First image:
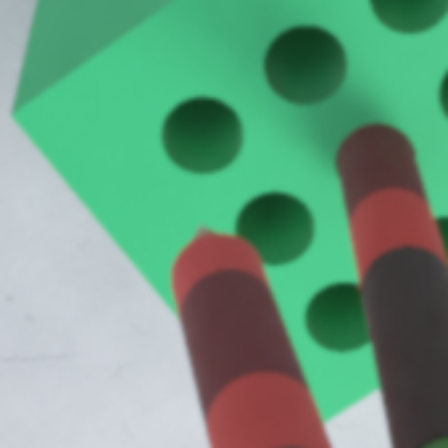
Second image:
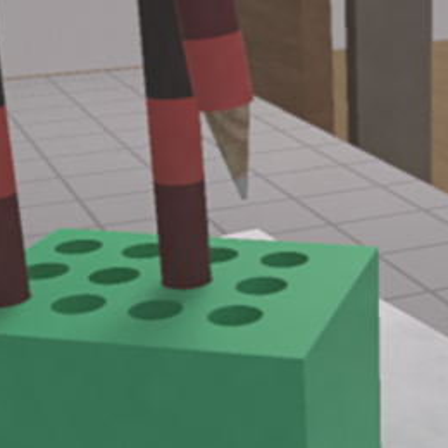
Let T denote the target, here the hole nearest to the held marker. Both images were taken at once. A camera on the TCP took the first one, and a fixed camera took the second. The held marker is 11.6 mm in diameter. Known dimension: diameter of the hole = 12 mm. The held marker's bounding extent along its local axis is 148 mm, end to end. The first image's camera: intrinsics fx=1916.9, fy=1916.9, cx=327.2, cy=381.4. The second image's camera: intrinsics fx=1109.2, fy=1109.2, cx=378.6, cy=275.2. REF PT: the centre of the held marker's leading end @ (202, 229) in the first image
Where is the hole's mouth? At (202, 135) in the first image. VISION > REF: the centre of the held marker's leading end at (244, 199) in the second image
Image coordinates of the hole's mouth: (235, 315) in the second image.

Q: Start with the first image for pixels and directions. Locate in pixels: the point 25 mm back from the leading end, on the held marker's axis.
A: (221, 290)
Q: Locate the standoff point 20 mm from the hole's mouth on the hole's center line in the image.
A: (204, 188)
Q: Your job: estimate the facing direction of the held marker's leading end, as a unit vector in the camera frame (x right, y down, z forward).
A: [-0.15, -0.37, 0.92]
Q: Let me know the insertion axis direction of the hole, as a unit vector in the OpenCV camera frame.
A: [-0.07, -0.47, 0.88]
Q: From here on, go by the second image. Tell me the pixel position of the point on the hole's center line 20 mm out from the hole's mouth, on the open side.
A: (229, 225)
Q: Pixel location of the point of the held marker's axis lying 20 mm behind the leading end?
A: (225, 104)
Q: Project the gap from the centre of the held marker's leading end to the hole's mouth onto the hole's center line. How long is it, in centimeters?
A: 2.49 cm
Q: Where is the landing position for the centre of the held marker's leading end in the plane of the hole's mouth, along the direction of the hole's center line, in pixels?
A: (250, 311)
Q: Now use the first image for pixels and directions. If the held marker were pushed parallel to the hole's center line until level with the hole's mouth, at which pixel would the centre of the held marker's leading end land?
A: (200, 161)
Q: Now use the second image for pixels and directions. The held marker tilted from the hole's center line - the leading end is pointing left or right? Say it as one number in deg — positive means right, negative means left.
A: 8
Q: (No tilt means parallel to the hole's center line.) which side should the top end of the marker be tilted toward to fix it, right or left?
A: right
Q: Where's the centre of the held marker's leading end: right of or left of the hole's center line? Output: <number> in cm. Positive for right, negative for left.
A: 0.34
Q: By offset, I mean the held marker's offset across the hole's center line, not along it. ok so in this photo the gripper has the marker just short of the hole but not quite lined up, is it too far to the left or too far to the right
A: too far to the right
